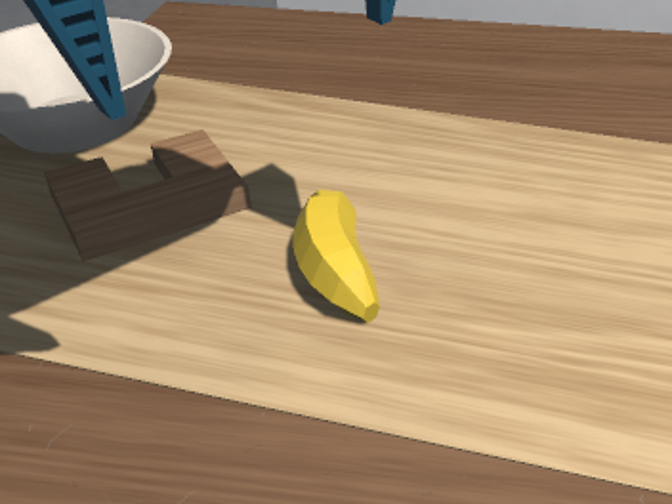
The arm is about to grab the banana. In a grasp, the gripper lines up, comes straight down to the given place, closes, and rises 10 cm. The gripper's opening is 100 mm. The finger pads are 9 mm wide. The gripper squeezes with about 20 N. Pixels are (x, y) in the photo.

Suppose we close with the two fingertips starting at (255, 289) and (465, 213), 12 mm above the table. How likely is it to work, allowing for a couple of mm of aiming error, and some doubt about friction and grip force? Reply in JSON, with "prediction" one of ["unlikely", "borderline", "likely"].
{"prediction": "borderline"}
